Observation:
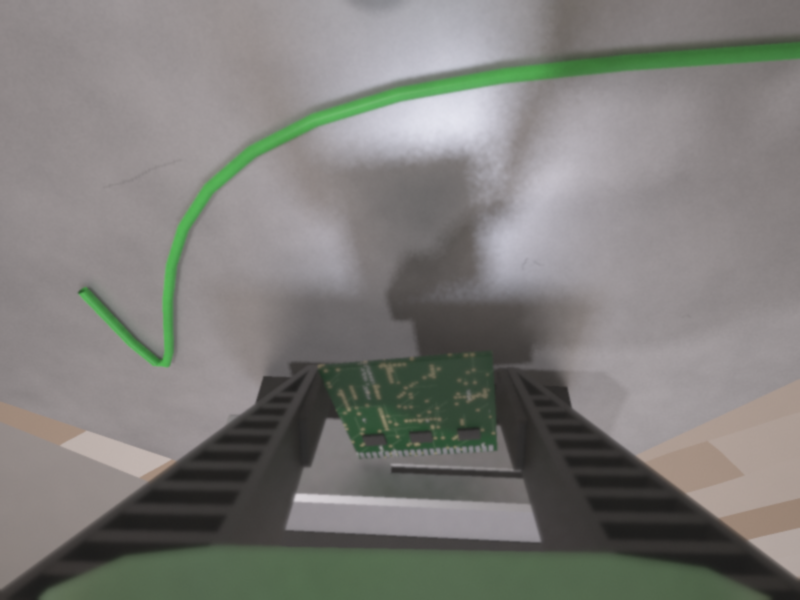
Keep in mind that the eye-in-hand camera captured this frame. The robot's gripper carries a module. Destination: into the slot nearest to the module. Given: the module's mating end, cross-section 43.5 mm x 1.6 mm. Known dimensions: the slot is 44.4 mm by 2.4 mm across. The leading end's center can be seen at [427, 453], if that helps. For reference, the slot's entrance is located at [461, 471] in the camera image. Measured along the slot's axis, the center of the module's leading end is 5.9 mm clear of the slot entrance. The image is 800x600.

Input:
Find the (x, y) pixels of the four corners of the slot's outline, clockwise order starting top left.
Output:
[391, 465], [531, 470], [532, 478], [390, 472]

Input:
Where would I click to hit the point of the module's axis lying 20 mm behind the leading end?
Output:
[418, 420]

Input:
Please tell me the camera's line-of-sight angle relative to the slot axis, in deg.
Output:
28

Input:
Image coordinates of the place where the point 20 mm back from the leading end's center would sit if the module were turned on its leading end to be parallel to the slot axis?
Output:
[429, 417]

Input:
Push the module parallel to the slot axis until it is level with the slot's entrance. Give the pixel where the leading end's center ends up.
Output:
[426, 462]

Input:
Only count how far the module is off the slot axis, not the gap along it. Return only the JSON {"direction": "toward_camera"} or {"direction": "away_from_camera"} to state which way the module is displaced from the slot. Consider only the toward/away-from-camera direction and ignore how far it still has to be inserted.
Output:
{"direction": "away_from_camera"}

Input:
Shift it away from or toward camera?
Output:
Toward

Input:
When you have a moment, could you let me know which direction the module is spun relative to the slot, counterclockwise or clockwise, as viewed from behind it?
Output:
Counterclockwise

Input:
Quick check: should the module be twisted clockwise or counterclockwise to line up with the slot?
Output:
clockwise

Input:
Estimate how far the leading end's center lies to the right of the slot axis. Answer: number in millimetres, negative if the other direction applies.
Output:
-11

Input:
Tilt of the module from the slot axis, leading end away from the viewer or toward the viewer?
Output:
Away

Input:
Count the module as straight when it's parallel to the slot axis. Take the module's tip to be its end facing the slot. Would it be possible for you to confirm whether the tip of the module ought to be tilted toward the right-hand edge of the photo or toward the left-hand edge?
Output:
It ought to be tilted toward the left-hand edge.

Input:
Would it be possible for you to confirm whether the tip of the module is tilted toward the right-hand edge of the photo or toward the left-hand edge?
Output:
It is tilted toward the right-hand edge.
